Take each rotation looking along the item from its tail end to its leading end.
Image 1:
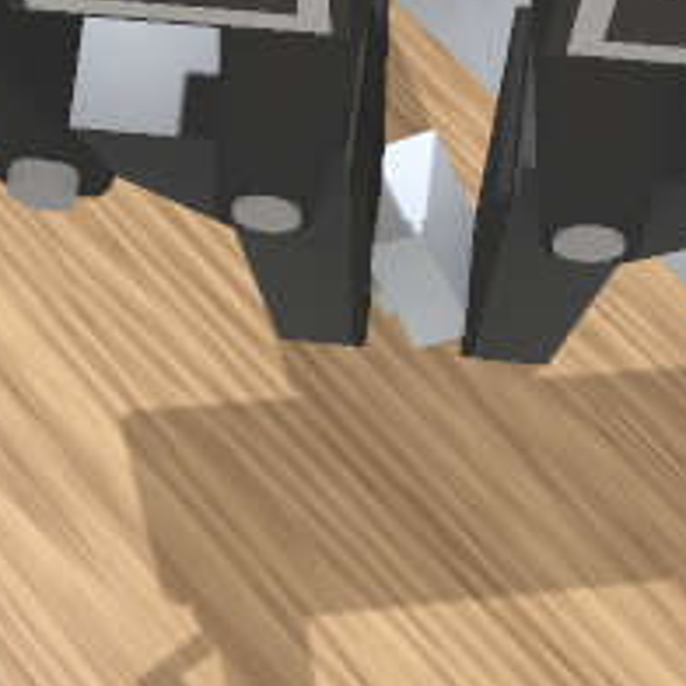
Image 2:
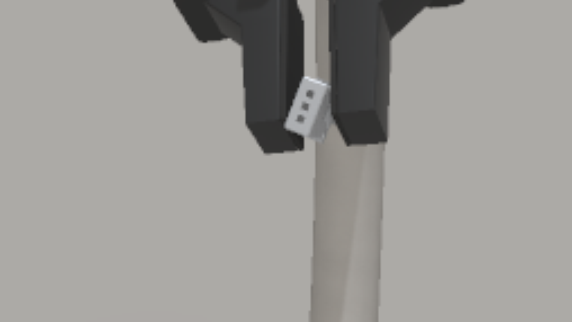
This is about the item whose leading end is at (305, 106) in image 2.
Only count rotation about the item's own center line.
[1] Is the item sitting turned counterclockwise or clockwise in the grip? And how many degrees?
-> 28 degrees counterclockwise
